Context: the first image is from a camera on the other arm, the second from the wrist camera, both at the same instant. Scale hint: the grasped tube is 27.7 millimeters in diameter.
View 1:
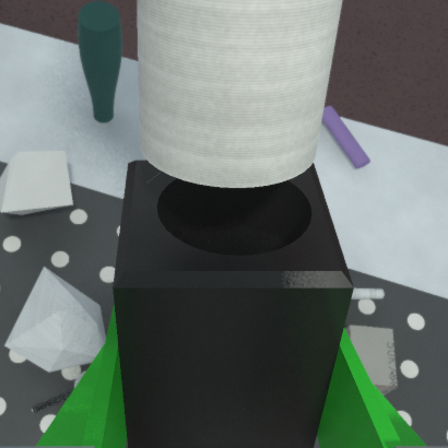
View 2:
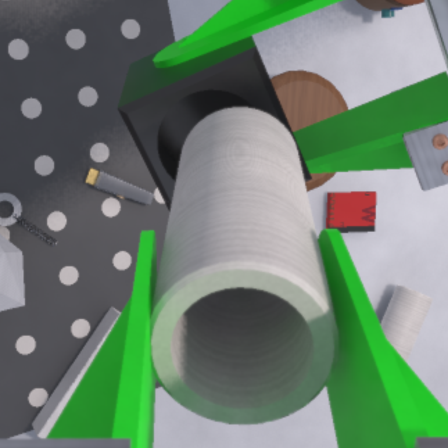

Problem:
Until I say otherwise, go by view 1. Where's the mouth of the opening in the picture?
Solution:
(233, 206)

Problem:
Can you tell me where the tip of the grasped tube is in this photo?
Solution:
(227, 143)

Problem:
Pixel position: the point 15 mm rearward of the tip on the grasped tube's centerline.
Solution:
(234, 47)

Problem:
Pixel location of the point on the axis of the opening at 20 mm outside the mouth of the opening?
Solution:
(241, 103)

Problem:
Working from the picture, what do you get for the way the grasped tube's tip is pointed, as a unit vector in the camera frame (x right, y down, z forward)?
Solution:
[-0.02, 0.80, 0.60]

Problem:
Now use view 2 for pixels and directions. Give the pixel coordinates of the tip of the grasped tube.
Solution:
(239, 164)

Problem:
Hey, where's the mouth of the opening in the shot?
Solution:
(212, 143)

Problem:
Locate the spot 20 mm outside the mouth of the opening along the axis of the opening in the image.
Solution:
(214, 170)

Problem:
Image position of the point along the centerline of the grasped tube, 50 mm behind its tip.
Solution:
(240, 262)

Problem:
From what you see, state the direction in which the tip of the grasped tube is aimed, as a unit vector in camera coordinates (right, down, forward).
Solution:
[0.07, -0.38, 0.92]

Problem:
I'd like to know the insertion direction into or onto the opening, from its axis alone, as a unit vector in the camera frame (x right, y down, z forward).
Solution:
[0.01, -0.37, 0.93]

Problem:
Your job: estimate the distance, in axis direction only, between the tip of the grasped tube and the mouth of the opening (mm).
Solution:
15.8 mm

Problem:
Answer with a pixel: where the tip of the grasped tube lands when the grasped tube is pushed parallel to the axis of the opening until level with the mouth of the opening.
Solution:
(235, 142)

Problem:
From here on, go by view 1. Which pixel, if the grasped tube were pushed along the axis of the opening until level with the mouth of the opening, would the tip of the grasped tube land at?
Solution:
(222, 224)

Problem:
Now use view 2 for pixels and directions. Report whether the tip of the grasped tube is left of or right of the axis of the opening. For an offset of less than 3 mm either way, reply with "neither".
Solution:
right

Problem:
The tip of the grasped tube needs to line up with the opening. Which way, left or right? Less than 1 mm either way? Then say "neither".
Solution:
left
